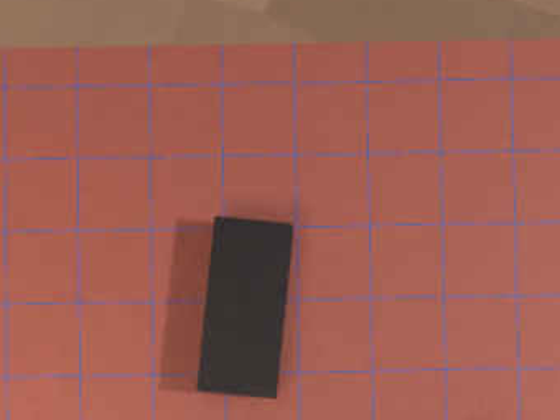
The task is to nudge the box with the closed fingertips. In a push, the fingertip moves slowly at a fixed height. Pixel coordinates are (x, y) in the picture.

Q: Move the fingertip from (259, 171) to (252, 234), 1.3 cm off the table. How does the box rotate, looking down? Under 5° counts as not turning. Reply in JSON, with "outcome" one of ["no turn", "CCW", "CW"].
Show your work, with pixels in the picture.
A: In the picture, it goes mostly down.
The center of mass is at (246, 309).
The push's line passes through the center of mass.
Pushing down, through the center of mass, slides it with almost no turn.
Answer: {"outcome": "no turn"}
